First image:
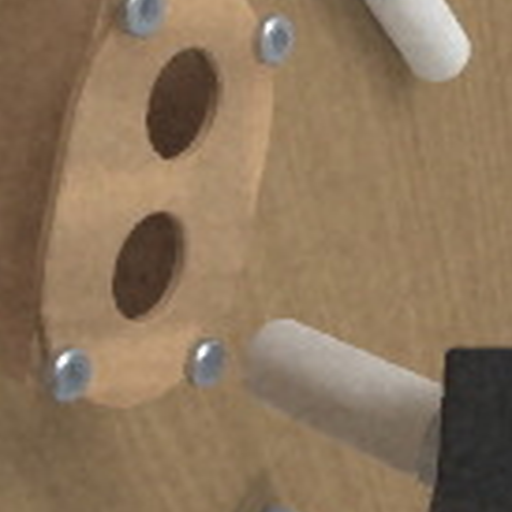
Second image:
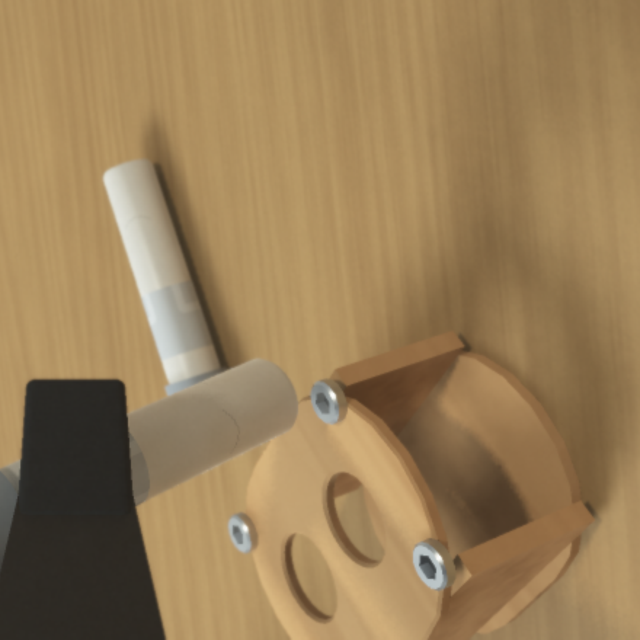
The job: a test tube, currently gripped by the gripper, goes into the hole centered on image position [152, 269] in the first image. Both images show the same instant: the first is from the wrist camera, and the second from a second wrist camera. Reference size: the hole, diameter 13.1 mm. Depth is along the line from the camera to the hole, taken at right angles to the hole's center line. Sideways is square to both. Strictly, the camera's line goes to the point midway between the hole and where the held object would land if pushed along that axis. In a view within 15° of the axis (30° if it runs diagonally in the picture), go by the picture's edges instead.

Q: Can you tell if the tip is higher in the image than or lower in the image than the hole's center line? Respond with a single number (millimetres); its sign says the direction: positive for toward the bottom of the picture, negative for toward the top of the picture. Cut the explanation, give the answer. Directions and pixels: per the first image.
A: 6
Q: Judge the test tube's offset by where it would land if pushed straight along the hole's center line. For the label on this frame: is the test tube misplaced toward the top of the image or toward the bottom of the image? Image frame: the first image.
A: Bottom
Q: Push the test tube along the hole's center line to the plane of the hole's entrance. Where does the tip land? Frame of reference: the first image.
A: (224, 342)
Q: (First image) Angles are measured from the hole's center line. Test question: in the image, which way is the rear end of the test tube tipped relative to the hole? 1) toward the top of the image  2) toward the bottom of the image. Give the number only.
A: 2
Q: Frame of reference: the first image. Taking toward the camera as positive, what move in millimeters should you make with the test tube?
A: 19 mm
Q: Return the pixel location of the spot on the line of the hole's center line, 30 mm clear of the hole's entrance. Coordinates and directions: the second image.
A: (178, 588)
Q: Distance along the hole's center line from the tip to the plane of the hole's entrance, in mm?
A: 7 mm
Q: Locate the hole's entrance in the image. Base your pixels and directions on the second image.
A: (352, 518)
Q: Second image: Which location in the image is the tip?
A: (273, 393)
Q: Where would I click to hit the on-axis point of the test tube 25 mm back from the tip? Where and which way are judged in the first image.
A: (428, 432)
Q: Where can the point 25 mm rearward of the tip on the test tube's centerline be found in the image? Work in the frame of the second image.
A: (139, 455)
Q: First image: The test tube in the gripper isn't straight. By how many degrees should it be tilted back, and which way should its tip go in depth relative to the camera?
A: 6°, tip toward the camera
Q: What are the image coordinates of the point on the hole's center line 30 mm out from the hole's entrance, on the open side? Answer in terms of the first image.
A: (372, 341)
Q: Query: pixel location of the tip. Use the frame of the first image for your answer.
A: (269, 358)
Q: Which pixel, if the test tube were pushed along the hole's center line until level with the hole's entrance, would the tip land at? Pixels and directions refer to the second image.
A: (310, 381)
